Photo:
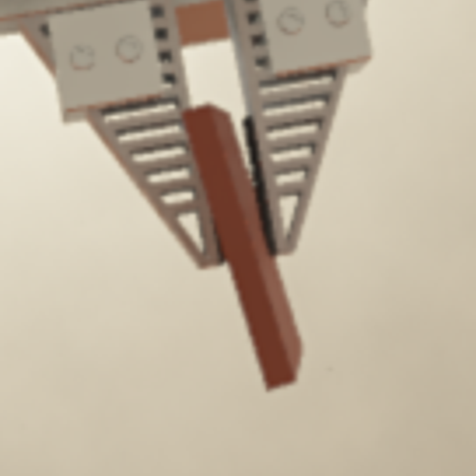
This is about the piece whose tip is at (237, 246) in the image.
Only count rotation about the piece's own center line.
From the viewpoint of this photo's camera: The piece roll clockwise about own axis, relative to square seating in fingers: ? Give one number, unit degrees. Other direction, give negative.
-7
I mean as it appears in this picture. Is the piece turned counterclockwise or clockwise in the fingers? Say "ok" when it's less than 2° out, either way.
Counterclockwise
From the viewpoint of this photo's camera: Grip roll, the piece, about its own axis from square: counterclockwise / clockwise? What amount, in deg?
Counterclockwise, 7°
